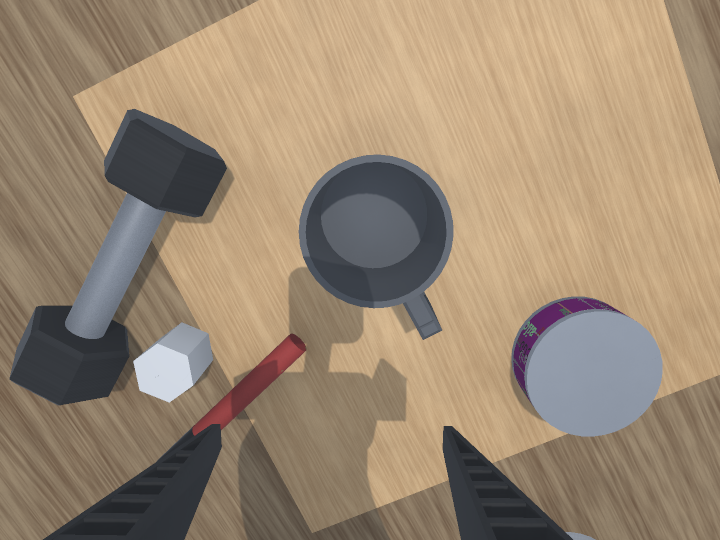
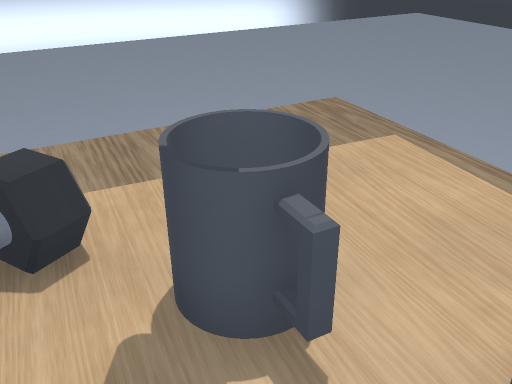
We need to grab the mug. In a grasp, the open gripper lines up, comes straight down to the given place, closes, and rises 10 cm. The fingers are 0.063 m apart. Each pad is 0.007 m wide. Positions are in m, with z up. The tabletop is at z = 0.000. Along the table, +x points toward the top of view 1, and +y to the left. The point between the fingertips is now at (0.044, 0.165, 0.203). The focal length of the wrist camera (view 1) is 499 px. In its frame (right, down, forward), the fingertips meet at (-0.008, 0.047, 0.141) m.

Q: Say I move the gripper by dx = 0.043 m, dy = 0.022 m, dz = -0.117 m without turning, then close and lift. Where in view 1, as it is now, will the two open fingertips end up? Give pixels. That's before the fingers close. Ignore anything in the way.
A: (239, 229) and (366, 229)

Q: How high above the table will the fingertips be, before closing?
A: 0.086 m

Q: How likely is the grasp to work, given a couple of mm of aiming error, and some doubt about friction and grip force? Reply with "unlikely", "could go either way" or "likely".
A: could go either way
